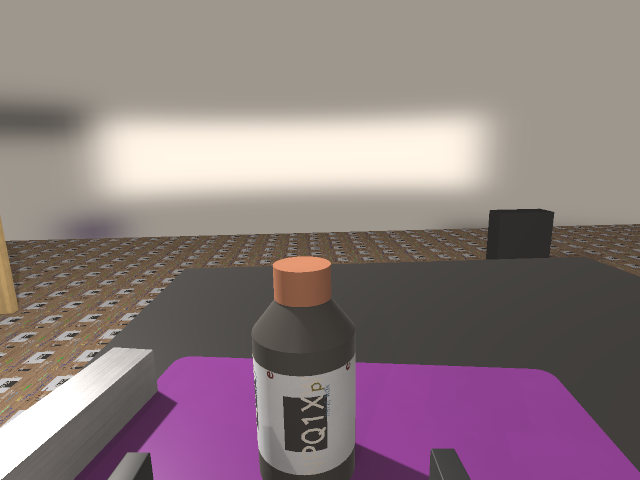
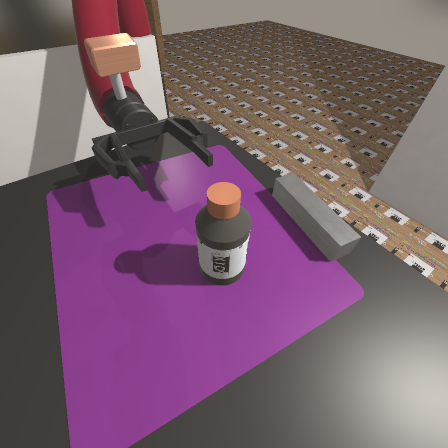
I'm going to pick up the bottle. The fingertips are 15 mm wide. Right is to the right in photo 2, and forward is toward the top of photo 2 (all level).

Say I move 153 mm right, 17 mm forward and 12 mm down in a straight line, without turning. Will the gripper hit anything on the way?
No.
